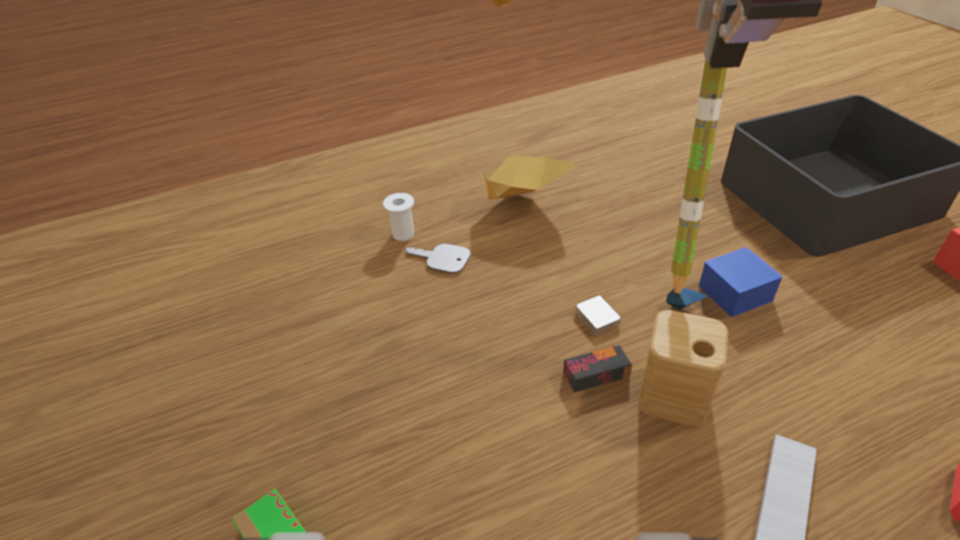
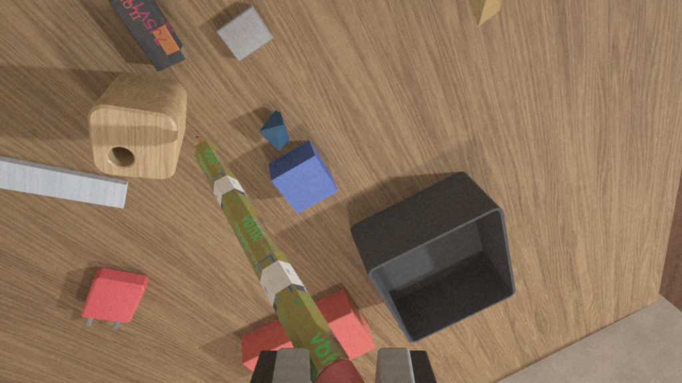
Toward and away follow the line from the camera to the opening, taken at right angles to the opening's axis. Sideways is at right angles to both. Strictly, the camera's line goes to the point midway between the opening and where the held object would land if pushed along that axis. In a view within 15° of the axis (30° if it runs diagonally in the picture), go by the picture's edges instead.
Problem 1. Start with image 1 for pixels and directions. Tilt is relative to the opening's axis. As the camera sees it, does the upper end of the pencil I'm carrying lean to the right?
No

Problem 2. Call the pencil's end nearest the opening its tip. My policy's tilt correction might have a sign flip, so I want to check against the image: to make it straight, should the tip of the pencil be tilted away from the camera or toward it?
The tip should be tilted away from the camera.

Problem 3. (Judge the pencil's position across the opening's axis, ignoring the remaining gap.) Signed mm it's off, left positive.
19.5 mm

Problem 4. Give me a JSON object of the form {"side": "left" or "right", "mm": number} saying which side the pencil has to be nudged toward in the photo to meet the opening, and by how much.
{"side": "right", "mm": 19.5}

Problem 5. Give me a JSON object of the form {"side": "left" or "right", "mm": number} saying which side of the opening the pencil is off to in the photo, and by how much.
{"side": "left", "mm": 19.5}

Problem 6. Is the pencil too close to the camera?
No.

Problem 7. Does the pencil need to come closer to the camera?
Yes.
